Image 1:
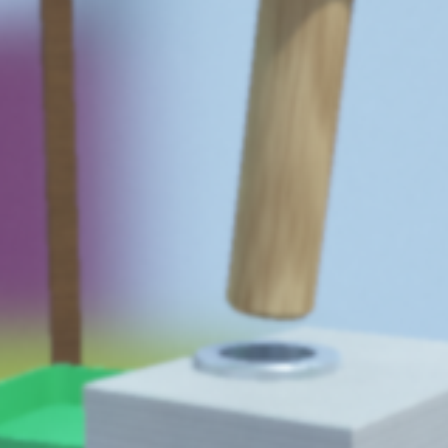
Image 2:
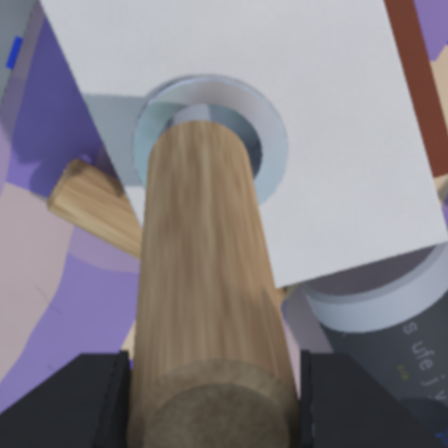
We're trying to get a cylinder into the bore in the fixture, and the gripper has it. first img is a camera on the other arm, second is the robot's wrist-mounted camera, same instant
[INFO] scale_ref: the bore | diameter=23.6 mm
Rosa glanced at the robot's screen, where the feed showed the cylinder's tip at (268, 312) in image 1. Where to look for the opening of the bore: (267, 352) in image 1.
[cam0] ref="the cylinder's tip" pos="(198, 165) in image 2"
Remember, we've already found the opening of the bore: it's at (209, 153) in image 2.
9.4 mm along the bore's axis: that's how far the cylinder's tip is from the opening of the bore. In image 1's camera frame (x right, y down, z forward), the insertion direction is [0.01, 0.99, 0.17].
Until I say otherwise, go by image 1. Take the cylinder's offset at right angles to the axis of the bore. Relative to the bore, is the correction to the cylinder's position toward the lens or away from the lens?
Toward the lens
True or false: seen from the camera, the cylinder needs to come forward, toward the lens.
True
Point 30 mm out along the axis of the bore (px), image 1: (267, 226)
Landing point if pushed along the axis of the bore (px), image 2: (202, 147)
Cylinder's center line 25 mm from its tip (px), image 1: (281, 208)
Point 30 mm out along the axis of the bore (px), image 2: (197, 217)
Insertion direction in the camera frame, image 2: [0.00, -0.44, 0.90]
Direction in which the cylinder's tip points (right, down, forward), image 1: [-0.10, 0.97, 0.23]
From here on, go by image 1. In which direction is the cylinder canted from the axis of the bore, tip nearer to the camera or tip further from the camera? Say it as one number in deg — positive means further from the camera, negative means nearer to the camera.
3
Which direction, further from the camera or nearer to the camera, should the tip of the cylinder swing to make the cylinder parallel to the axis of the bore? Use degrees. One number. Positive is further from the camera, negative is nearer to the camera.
-3
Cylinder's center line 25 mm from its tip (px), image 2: (201, 213)
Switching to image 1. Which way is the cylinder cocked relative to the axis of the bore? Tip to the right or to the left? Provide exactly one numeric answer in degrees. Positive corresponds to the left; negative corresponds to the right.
7
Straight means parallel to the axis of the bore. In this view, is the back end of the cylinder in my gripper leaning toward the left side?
No
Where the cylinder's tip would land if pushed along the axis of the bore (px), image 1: (268, 350)
